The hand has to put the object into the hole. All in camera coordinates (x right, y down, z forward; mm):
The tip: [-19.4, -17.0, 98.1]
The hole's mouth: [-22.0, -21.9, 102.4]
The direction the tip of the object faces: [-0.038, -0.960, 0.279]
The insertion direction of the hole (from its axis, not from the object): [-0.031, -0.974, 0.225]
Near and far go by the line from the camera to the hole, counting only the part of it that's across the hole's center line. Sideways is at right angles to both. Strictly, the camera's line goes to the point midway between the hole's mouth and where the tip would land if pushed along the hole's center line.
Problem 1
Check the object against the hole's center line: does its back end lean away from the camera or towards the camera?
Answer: towards

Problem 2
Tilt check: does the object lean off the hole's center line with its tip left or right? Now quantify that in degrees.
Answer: 0°

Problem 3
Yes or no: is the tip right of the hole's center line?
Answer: yes

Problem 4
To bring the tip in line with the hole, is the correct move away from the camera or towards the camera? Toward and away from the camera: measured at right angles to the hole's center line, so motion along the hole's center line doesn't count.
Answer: away
